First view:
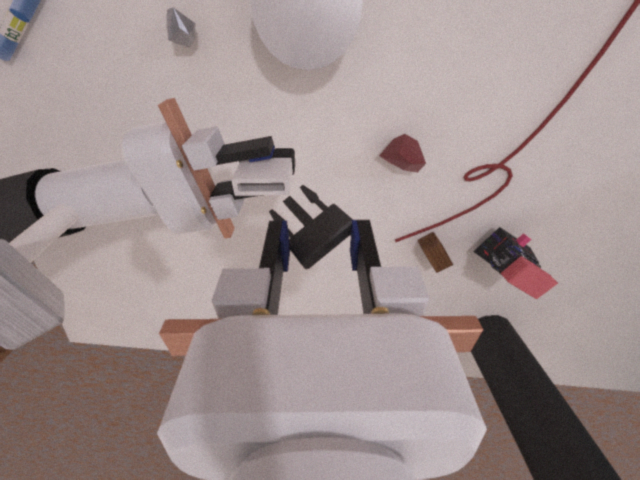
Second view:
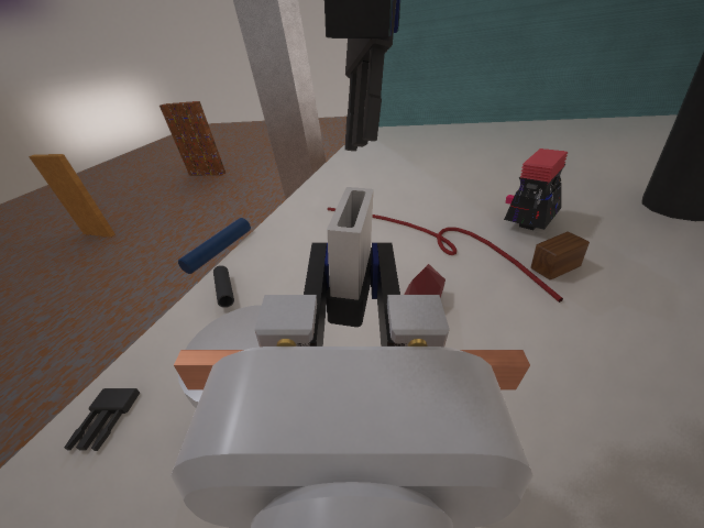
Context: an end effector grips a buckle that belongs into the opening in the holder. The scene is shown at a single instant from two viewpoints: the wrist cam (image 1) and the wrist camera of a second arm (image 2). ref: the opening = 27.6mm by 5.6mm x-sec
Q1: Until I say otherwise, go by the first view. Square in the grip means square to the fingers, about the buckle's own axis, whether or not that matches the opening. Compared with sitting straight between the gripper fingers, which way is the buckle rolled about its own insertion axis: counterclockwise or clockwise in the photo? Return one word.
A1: counterclockwise
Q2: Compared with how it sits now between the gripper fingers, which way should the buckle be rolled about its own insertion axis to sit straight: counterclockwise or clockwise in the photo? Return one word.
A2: clockwise
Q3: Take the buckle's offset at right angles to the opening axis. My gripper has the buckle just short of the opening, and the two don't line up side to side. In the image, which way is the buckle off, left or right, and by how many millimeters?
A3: Right, 16 mm
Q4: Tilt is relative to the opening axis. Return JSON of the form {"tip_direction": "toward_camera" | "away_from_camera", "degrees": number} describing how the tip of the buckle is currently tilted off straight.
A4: {"tip_direction": "away_from_camera", "degrees": 9}
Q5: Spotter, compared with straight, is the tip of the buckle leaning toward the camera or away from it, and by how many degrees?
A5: Away from the camera, 9°
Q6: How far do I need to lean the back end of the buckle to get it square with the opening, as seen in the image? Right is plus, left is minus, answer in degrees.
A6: -27°
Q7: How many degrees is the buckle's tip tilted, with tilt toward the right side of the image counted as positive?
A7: -27°
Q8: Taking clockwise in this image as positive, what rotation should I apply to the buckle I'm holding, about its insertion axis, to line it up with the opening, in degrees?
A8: +26°
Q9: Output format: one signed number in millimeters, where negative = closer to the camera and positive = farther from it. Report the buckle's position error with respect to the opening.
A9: -5
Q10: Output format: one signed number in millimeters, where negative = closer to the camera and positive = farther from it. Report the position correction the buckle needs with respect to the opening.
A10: 5
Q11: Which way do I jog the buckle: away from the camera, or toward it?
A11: away
